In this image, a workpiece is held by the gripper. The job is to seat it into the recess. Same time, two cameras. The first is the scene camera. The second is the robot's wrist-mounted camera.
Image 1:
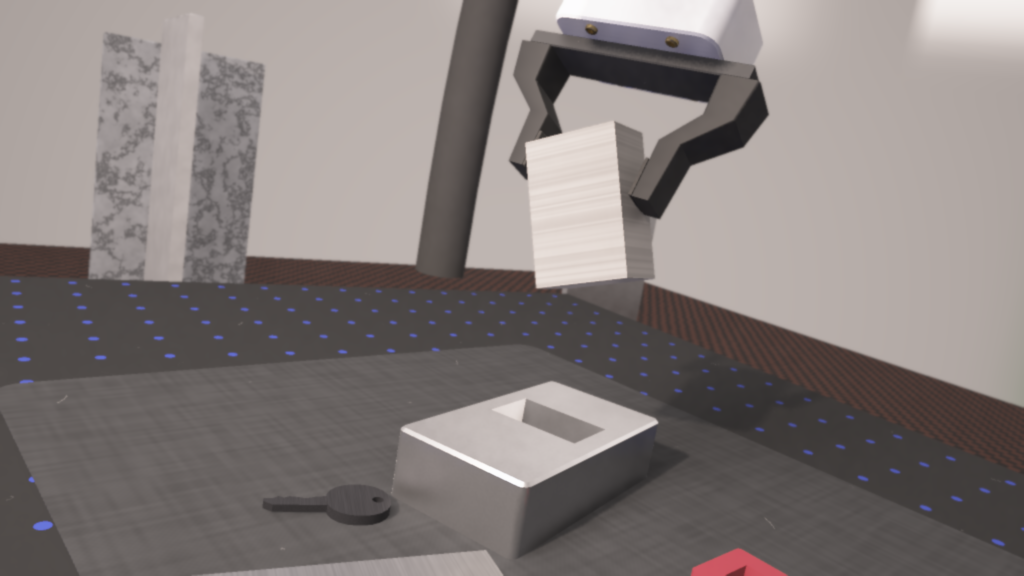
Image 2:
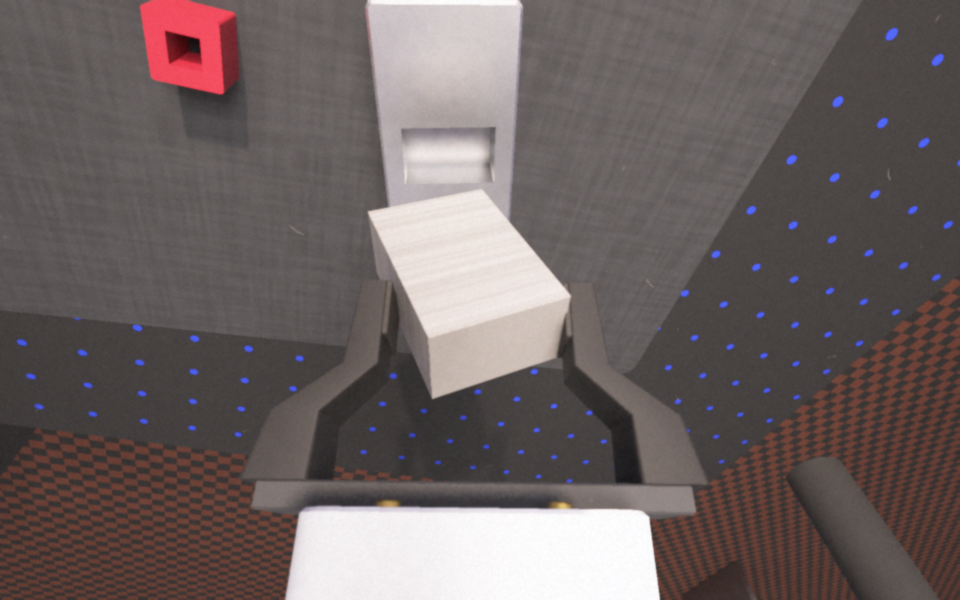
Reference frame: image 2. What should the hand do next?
Tilt the workpiece's tail end 19.1° left and 3.8° closer to the camera, pivoting on its leading end. Move the workpiece 9 mm right and 2 mm closer to the camera. Then slide it straight in.

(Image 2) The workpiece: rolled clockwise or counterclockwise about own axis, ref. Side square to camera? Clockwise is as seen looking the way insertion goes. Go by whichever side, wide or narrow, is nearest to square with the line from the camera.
clockwise

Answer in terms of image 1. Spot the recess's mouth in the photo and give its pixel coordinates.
x=548, y=419

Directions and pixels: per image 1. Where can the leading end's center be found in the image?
x=595, y=283

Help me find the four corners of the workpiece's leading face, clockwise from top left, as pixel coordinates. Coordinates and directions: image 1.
x=536, y=288, x=627, y=277, x=655, y=279, x=568, y=288

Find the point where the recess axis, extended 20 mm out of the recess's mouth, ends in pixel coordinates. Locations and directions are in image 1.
x=557, y=371

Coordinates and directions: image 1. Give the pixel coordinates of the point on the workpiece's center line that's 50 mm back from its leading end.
x=584, y=152

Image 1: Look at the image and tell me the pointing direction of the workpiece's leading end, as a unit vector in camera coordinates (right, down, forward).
[0.07, 1.00, -0.06]

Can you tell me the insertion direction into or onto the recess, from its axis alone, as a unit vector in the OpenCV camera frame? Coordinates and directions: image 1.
[-0.16, 0.97, 0.18]

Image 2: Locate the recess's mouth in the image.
x=449, y=156

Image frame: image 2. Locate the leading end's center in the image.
x=428, y=230

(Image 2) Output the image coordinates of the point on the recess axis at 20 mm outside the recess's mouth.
x=450, y=177

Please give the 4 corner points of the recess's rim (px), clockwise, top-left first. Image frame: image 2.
x=400, y=128, x=495, y=127, x=493, y=182, x=405, y=184

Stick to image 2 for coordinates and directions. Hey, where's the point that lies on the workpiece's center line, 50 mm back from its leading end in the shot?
x=491, y=333

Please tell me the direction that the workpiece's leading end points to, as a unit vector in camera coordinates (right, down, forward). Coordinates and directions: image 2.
[-0.40, -0.63, 0.66]

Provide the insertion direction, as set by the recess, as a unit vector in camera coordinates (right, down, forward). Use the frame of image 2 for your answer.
[-0.08, -0.63, 0.77]

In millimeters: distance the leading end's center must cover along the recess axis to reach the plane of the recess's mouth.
57 mm

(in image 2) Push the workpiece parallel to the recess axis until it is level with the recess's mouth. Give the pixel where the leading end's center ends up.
x=428, y=160

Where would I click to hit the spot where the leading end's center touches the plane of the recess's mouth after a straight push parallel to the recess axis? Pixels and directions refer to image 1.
x=568, y=426
